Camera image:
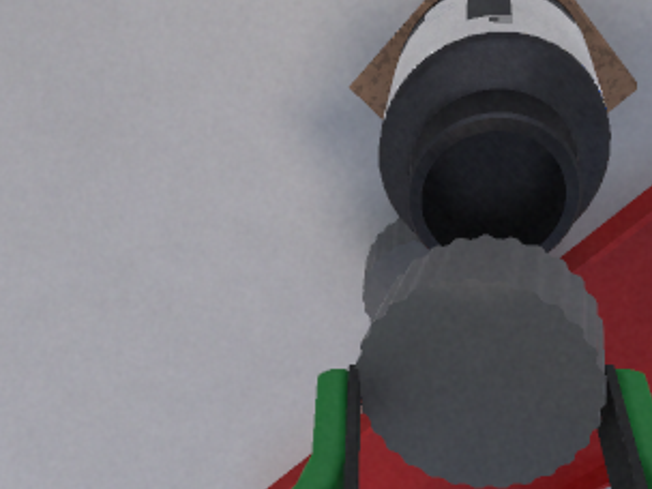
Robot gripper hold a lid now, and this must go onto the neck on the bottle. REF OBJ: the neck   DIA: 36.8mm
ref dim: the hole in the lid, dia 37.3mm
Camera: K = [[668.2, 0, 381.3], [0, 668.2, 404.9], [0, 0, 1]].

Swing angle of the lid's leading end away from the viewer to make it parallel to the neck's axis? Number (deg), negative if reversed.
-10.8
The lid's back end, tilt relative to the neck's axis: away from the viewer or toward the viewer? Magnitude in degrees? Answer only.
10.8° toward
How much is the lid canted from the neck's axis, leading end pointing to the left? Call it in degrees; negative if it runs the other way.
-6.8
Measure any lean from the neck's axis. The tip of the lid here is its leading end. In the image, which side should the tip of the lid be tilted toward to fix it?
Left
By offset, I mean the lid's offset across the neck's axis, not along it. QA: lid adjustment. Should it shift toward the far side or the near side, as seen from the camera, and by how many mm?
Near side, 11.1 mm
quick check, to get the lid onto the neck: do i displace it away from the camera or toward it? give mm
toward the camera, 11.1 mm
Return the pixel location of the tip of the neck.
(492,201)
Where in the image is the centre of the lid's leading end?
(487,342)
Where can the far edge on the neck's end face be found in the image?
(493,272)
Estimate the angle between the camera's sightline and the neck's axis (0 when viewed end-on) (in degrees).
28.7
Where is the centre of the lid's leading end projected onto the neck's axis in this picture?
(494,293)
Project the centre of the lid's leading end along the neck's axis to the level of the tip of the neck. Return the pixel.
(486,247)
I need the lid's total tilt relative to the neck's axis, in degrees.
12.7
